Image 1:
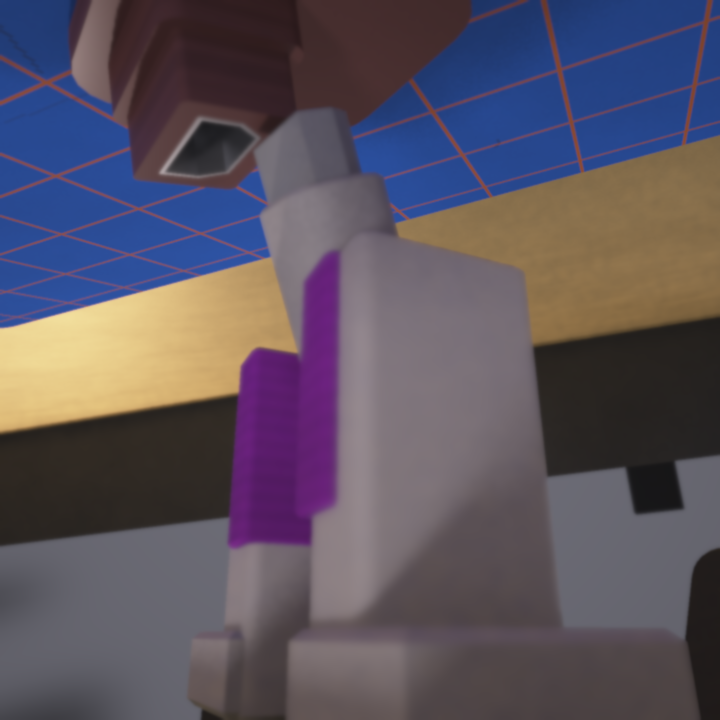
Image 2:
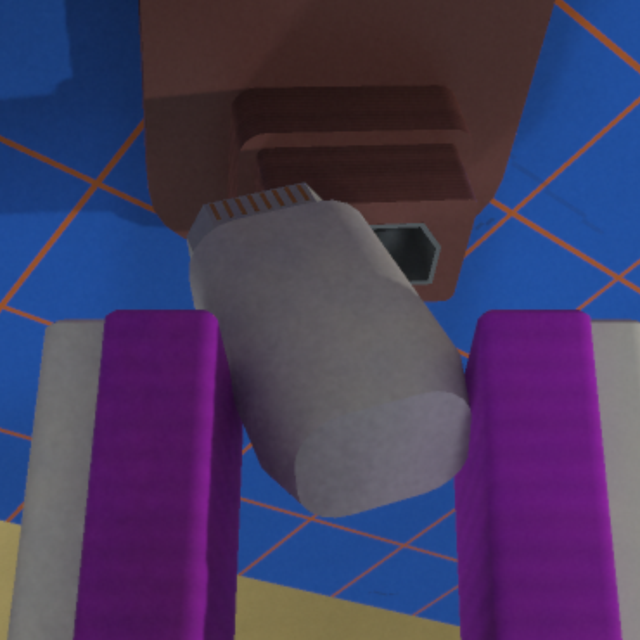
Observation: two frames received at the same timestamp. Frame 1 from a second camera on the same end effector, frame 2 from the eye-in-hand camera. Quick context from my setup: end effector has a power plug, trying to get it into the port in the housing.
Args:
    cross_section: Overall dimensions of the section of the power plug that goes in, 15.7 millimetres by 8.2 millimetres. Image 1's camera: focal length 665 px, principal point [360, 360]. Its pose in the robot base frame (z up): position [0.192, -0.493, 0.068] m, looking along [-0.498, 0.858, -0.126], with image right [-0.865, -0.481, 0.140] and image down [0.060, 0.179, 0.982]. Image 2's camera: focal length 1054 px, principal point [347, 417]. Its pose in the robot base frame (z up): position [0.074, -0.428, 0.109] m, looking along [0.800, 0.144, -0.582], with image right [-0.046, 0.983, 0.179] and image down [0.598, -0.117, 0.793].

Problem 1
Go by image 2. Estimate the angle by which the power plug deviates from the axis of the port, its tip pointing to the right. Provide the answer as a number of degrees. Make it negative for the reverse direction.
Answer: -11
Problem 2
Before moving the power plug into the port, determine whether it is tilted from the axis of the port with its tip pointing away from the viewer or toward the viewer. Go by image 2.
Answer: Away
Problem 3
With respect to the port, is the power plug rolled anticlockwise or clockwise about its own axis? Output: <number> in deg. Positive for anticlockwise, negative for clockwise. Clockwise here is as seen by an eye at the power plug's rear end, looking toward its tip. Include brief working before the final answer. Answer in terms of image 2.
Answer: Across its tip, its midline runs from [186, 242] to [327, 210]
Matched to the port, that would run from [186, 234] to [327, 217]
So it's rolled about 7° anticlockwise
So: 7
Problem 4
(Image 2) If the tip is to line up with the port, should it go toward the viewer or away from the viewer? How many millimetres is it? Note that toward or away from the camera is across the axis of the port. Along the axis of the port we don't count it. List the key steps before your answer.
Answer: Image 2: tip at [258, 225], port at [366, 256]
Image 1: tip at [300, 127], port at [211, 151]
Let g be the gap along the axis, d the offset away from image 2's camera, and s the offset to the right in image 2
s ≈ -11.1 mm
In image 2 it looks -6.3 mm out along the axis: 0.72 g + 0.69 d + 0.04 s = -6.3
In image 1 it looks 11.9 mm across the axis (right is positive): -0.99 d - 0.15 s = 11.9
Solving: g = 1.8 mm, d = -10.3 mm
So: Away, 10.3 mm
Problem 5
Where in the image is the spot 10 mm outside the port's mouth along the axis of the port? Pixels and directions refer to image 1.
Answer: [219, 218]
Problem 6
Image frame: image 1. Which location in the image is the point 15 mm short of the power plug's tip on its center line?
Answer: [330, 238]
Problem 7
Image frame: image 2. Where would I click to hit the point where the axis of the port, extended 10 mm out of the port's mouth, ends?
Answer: [384, 320]
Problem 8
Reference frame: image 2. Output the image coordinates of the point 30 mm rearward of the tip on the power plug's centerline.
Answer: [350, 392]
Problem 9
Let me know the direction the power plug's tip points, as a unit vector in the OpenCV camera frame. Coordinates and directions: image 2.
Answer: [-0.33, -0.61, 0.72]
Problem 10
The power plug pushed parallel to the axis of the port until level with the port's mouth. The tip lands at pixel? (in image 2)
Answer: [255, 214]
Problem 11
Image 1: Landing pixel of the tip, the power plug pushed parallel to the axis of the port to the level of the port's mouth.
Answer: [298, 114]
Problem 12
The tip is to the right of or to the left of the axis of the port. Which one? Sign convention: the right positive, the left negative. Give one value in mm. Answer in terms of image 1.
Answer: 12.5
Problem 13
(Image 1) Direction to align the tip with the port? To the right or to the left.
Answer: Left
